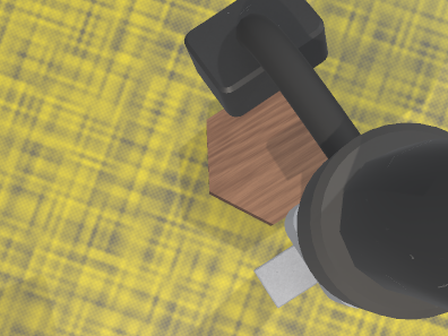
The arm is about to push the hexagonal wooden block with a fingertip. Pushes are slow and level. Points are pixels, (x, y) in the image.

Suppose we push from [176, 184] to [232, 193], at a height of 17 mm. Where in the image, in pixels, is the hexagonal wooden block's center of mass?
[268, 155]

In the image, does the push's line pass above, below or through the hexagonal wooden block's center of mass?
Below it

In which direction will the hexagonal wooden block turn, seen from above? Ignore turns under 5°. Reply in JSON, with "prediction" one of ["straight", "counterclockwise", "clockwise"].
{"prediction": "counterclockwise"}
